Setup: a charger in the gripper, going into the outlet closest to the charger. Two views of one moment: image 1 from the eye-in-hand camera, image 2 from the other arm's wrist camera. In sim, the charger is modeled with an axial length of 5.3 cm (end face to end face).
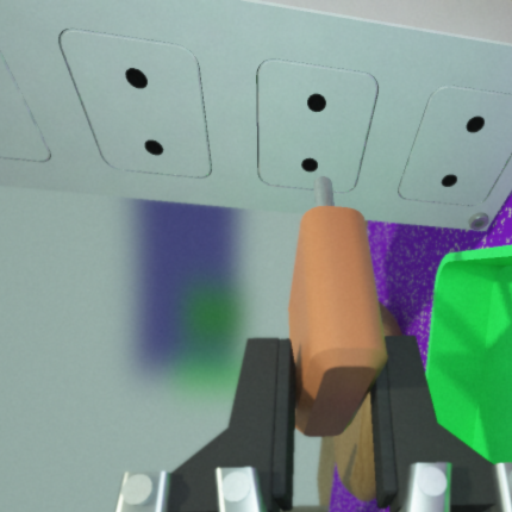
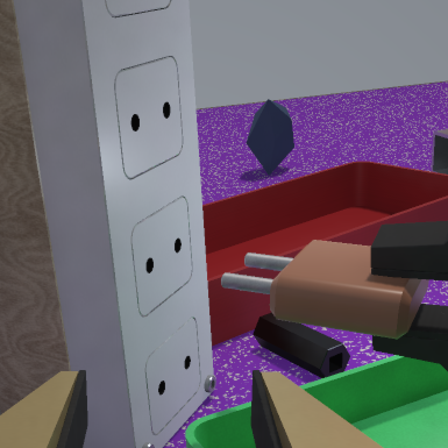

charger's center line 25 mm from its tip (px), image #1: (324, 292)
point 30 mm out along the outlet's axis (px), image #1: (313, 218)
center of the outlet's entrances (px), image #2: (164, 255)
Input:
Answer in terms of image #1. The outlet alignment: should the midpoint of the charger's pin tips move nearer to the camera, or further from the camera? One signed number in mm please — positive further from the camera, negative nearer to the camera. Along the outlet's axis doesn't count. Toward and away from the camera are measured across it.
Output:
-3
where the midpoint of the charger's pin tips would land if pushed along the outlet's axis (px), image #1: (316, 145)
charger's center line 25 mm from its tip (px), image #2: (317, 280)
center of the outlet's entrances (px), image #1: (313, 136)
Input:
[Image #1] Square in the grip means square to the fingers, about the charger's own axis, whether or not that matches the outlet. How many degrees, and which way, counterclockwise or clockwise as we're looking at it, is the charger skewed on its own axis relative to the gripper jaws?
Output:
10.2 degrees clockwise
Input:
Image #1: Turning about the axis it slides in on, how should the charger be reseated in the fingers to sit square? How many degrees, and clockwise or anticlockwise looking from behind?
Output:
10.2 degrees anticlockwise
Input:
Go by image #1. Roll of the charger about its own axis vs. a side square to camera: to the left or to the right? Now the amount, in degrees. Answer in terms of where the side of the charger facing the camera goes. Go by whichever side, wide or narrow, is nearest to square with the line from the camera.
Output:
11.9 degrees right
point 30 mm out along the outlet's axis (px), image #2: (252, 263)
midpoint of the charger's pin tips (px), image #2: (235, 269)
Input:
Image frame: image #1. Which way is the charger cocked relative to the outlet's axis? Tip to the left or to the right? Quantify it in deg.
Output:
3.3 degrees left
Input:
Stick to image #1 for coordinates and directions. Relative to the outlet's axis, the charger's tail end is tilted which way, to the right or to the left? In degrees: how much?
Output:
3.3 degrees right
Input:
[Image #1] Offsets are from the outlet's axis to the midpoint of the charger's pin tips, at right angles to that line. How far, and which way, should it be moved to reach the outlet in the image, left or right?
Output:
1 mm left
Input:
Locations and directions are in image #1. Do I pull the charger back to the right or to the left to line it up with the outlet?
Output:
left
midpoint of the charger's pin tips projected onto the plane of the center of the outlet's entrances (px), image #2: (160, 261)
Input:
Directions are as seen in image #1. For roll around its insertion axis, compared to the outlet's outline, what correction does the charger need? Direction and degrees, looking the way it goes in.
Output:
Counterclockwise 1.8°
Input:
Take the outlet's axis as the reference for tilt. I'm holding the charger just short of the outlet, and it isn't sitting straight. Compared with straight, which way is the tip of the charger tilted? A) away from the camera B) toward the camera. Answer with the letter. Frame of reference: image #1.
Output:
A
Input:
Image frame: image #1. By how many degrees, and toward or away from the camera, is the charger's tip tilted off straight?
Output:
1.8 degrees, away from the camera.
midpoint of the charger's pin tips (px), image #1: (317, 213)
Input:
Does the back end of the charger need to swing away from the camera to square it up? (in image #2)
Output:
No
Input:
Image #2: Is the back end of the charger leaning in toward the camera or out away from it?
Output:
away
